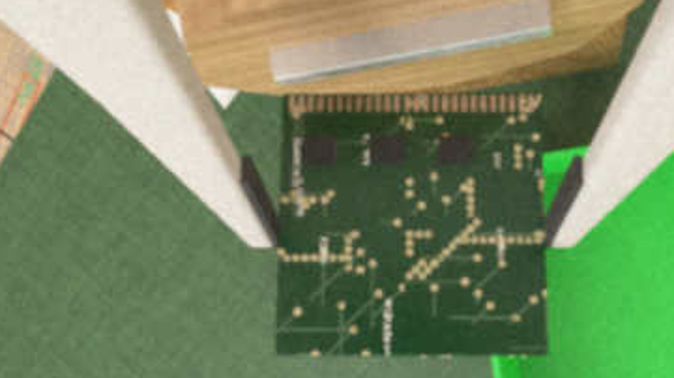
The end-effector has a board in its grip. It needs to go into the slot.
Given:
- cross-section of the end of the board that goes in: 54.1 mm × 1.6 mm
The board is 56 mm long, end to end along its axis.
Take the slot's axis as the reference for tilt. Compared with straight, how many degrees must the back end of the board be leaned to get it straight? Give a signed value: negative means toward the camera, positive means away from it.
+19°

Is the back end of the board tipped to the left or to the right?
left

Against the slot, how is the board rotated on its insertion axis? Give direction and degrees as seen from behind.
Clockwise 14°

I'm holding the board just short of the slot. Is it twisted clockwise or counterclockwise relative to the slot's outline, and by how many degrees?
Clockwise, 14 degrees.
